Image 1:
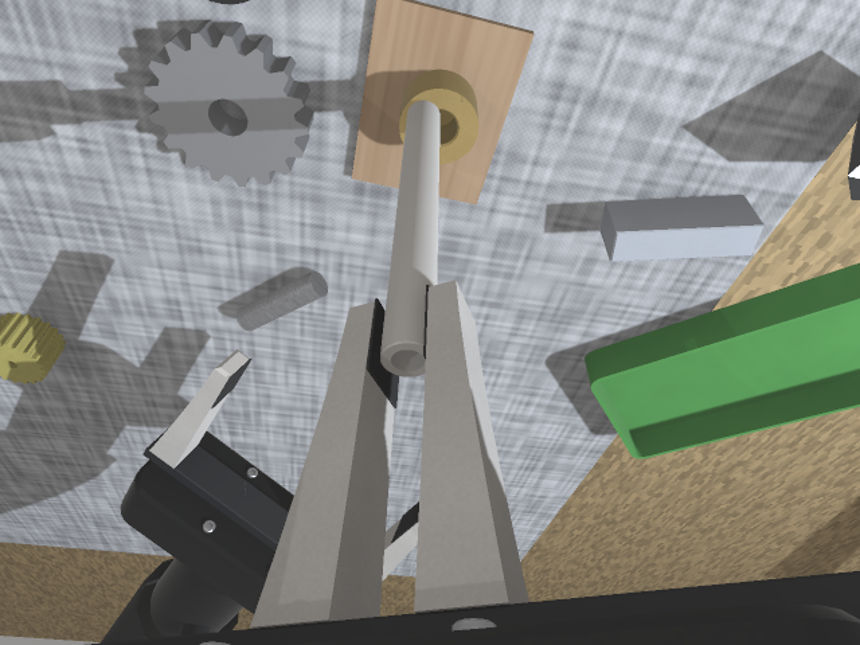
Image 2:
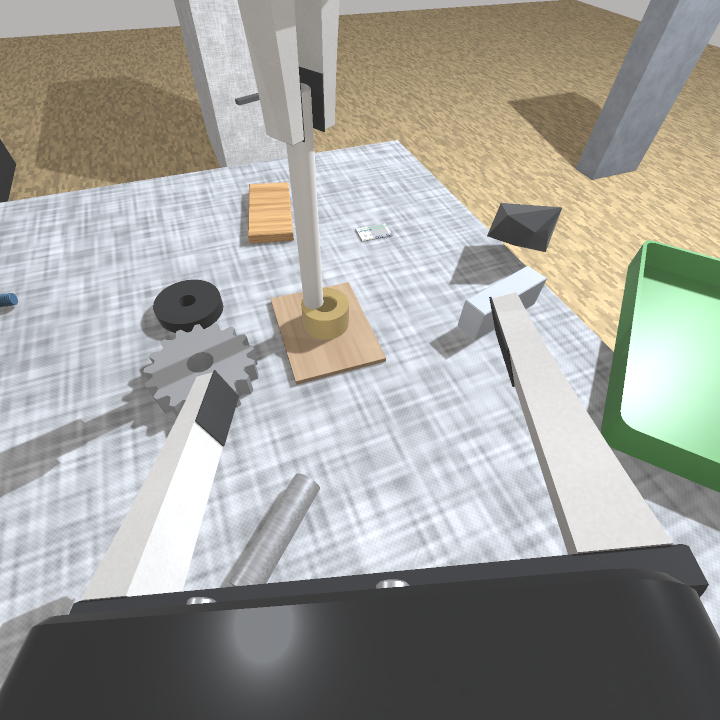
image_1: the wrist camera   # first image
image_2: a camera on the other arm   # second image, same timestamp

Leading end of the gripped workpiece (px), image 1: (423, 116)
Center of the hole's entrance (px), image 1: (438, 128)
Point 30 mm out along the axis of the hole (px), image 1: (437, 173)
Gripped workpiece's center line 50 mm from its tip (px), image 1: (418, 197)
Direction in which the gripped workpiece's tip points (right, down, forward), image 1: [0.02, -0.72, 0.70]
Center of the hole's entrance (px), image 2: (325, 303)
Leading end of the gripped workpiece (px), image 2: (313, 302)
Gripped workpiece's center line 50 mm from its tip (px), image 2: (307, 227)
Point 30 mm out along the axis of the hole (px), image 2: (322, 262)
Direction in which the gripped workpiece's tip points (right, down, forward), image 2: [-0.03, 0.62, 0.78]
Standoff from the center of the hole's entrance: 0.1 mm
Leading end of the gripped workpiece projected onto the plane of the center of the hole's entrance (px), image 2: (313, 302)
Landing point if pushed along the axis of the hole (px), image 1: (423, 116)
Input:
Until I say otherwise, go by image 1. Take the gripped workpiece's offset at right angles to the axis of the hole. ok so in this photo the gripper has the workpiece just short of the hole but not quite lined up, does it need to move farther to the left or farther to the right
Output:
farther to the right
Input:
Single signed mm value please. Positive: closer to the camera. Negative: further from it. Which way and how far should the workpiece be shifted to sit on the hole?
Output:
-4.1
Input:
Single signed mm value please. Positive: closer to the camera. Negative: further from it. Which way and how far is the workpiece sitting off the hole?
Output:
4.1
